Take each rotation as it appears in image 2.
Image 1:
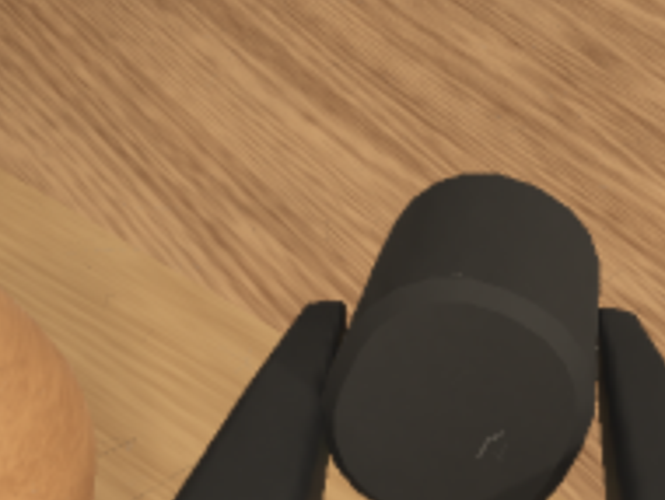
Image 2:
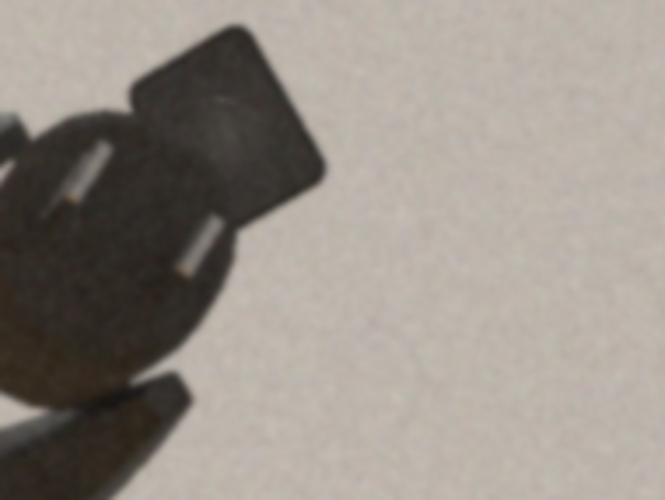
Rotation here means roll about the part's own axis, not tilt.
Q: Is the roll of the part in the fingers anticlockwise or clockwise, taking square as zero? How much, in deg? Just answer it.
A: anticlockwise, 24°

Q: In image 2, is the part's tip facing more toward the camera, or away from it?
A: toward
